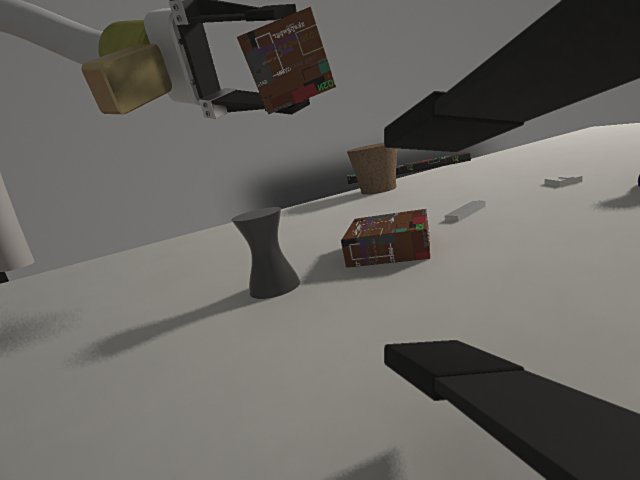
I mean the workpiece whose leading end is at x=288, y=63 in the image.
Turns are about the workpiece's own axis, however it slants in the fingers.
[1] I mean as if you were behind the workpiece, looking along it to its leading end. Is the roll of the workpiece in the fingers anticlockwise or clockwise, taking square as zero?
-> Clockwise
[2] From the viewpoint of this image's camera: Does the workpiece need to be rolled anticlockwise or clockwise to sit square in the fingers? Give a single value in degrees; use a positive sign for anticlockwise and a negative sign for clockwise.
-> -10.9
